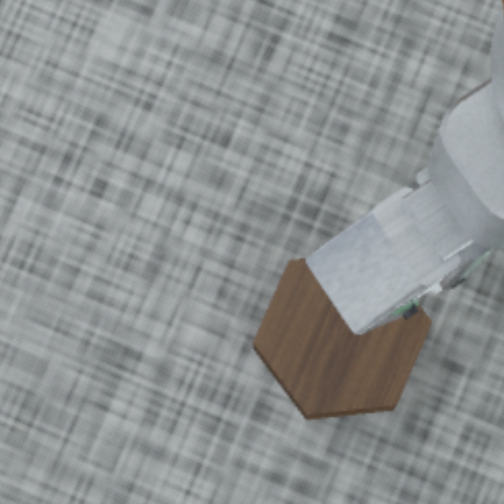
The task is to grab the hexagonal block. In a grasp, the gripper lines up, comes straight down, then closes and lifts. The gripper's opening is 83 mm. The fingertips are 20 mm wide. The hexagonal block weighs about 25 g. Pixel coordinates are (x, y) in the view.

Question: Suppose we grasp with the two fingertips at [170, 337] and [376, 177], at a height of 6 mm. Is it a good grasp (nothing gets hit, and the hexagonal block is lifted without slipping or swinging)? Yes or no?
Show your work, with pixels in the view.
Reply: Way in: clear.
The fingers overlap it by 15 mm from their tips.
They meet a corner or a slope.
That's too steep for friction to hold.
Answer: No
